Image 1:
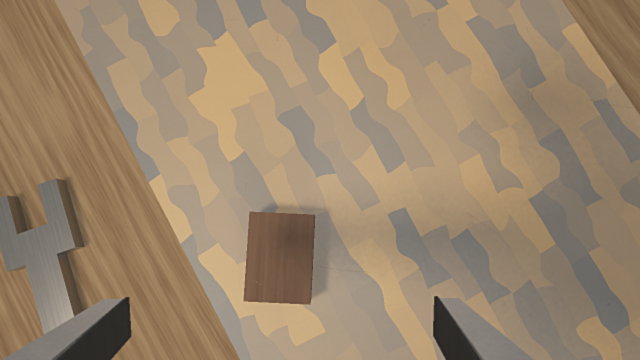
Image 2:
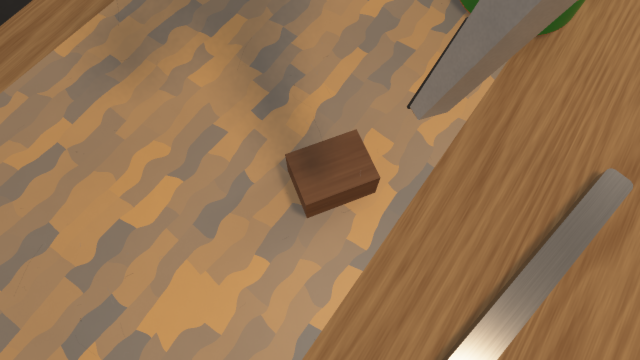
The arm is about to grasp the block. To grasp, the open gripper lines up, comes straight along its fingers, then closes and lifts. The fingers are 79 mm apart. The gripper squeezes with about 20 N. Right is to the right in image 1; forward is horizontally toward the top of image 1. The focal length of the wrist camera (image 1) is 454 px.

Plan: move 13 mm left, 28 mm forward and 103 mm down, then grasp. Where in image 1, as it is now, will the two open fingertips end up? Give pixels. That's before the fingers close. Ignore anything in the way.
[193, 223] and [353, 223]

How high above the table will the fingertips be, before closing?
13 mm

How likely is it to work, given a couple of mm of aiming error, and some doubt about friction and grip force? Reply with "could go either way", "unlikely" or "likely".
likely

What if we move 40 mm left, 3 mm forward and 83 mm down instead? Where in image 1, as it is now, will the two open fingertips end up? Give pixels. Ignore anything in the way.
[118, 280] and [297, 279]

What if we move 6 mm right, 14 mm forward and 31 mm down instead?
[189, 257] and [426, 256]

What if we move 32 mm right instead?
[251, 316] and [554, 315]

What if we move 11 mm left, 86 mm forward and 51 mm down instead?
[167, 71] and [365, 71]

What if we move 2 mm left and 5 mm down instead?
[130, 313] and [419, 312]
